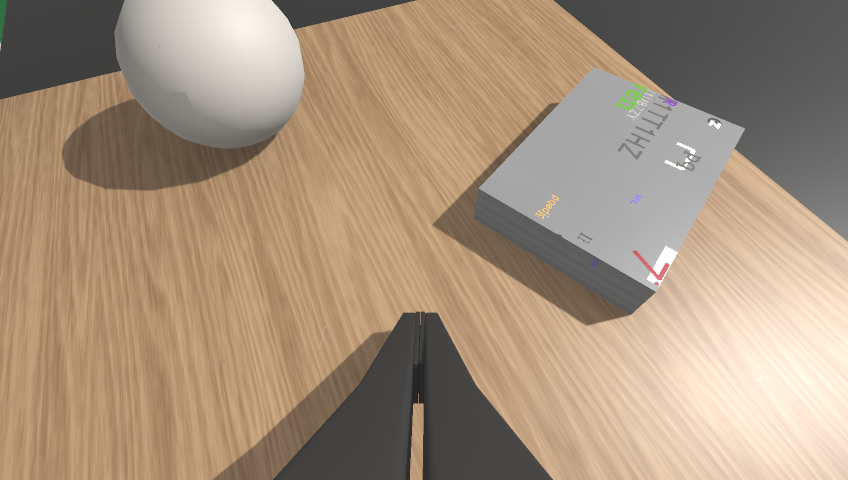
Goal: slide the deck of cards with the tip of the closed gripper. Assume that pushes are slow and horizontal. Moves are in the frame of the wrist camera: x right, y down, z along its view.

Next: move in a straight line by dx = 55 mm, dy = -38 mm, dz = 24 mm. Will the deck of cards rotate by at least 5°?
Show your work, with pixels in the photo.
The push goes from [420, 328] to [558, 220].
In the photo, it goes mostly right.
The center of mass is at [609, 173]. Projected to the push's height, it's at [606, 178].
The push's line passes through the center of mass.
Pushing right, through the center of mass, slides it with almost no turn.
Answer: No.
